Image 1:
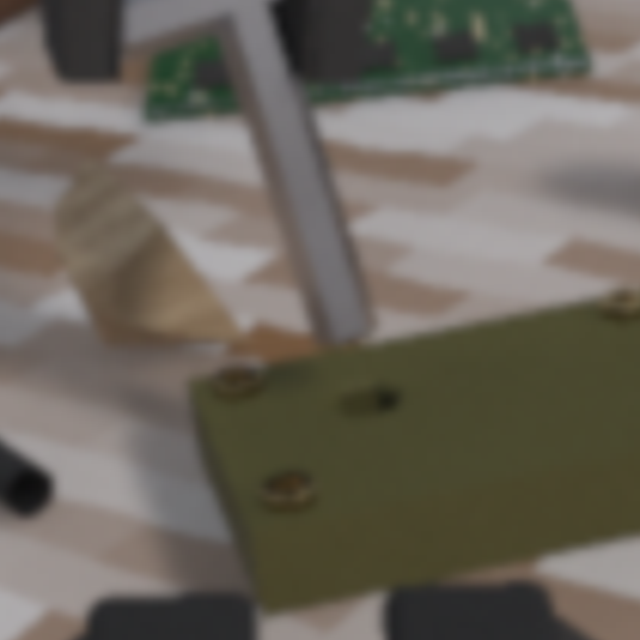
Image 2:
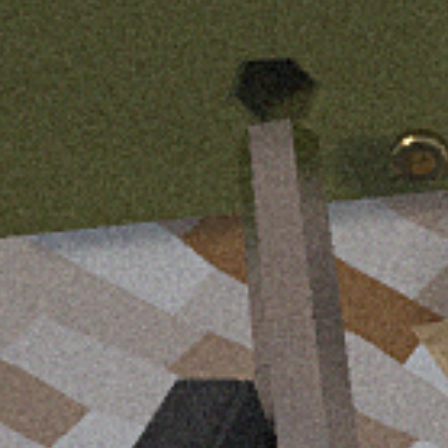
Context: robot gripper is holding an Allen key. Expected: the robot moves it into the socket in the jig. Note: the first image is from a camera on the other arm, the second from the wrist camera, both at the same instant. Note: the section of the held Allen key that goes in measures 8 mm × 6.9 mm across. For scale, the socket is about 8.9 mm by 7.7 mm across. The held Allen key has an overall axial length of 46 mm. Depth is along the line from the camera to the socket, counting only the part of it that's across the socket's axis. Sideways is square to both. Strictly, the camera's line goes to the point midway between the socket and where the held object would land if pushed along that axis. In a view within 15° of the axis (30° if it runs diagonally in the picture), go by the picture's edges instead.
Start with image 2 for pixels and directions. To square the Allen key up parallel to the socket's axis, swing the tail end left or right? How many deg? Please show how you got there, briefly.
Tip at (277,139)
30 mm back along its center line: (305,401)
If it were straight, that would be at (231,344)
The difference has a component of 87.0 px right
At about 12.47 px/mm, that's 87.0 / 12.47 = 7.0 mm
Its tail end leans asin(7.0 / 30) = 13° that way, so its tip points left
Final answer: 13° left
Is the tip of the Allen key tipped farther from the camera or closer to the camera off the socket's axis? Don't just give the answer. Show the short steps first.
If it were straight, the Allen key would be seen about 35° from end-on
It's seen about 50° from end-on
Its tail end leans 50 - 35 = 15° farther from the camera, so its tip points closer to the camera
Final answer: Closer
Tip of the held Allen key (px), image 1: (349,338)
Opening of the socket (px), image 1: (364,398)
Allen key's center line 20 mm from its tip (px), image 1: (297,177)
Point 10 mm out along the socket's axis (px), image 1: (355,322)
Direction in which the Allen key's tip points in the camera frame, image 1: [0.30, 0.94, 0.16]
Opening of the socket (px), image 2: (276,95)
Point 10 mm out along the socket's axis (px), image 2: (264,148)
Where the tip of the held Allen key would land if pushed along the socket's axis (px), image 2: (286,98)
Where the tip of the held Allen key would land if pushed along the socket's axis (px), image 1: (356,397)
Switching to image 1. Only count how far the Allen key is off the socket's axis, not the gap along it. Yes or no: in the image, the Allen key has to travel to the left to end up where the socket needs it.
No
